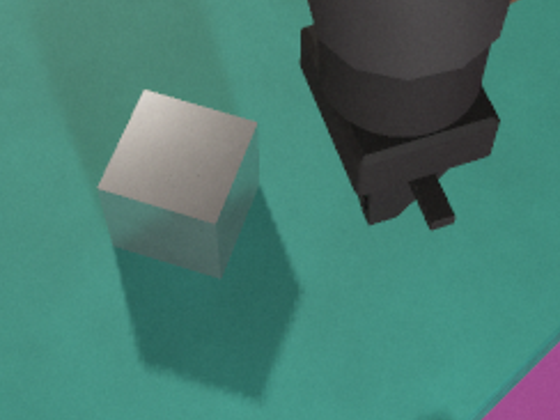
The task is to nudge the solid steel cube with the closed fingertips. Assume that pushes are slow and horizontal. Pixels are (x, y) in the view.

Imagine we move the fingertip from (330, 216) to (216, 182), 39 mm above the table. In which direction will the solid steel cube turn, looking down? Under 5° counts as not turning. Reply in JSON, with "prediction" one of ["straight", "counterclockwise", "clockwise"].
{"prediction": "straight"}
